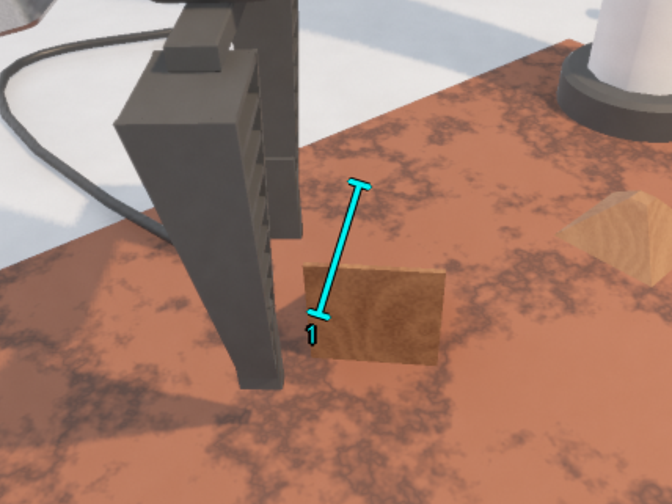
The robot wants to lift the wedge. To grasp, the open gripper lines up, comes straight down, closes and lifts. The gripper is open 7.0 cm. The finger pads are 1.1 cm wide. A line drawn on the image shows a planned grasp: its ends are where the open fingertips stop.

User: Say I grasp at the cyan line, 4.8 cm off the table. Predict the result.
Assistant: The fingers miss it, and close on air.
